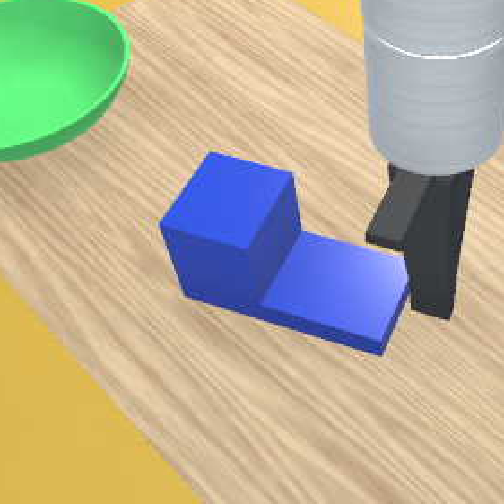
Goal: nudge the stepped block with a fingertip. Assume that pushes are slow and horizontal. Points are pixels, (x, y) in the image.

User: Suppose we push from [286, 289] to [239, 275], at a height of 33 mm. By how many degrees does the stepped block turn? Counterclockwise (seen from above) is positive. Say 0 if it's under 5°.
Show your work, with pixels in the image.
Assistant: In the image, it goes mostly left.
The center of mass is at [263, 250]. Projected to the push's height, it's at [261, 240].
The push's line passes below the center of mass.
Pushing left, below the center of mass, turns it clockwise.
Answer: -18
